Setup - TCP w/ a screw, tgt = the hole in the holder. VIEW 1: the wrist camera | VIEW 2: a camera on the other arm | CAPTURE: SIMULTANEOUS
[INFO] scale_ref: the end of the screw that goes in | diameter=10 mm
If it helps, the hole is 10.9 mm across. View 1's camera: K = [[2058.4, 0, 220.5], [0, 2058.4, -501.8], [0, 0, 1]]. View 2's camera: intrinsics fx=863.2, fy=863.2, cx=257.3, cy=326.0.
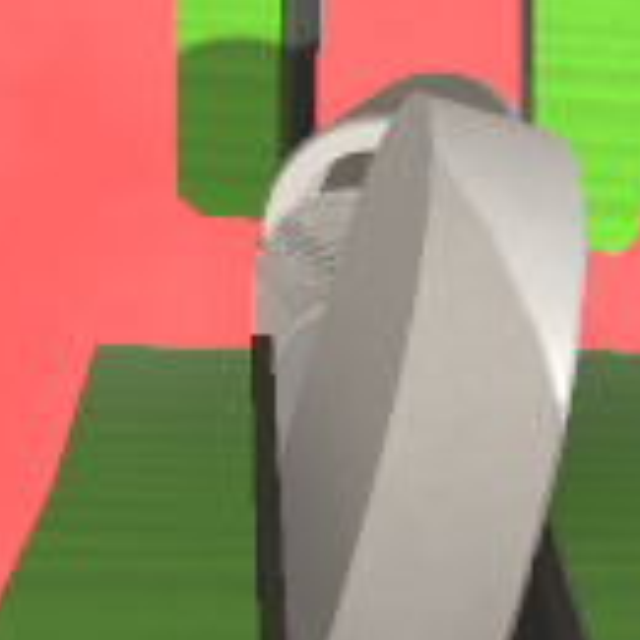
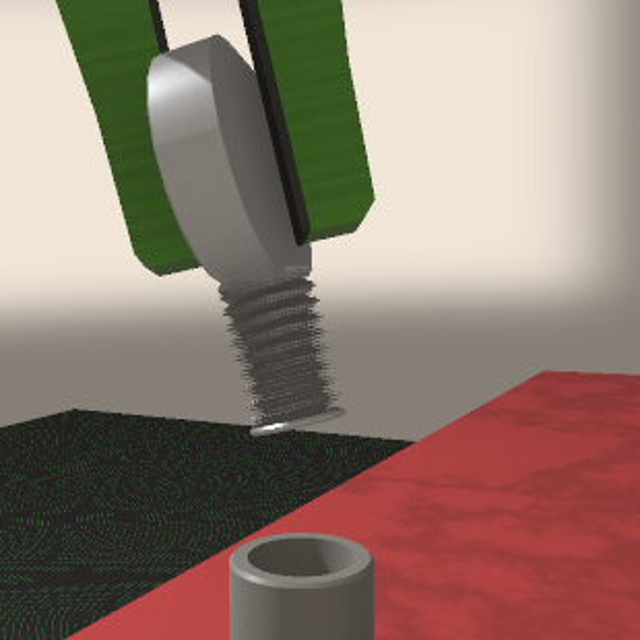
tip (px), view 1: (347, 279)
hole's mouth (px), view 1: (379, 246)
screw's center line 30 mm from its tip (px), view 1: (392, 572)
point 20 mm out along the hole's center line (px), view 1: (325, 312)
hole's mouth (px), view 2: (301, 555)
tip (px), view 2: (298, 425)
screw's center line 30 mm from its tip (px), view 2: (230, 135)
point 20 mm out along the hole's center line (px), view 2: (298, 359)
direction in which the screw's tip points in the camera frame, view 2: [0.23, 0.97, -0.07]
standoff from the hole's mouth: 13.4 mm
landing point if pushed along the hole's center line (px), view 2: (300, 557)
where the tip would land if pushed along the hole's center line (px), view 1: (381, 239)
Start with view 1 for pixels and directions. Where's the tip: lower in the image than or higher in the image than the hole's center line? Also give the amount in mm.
higher, 0.4 mm
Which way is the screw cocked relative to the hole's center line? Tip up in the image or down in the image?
up
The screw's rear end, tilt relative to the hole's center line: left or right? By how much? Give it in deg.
right, 11°
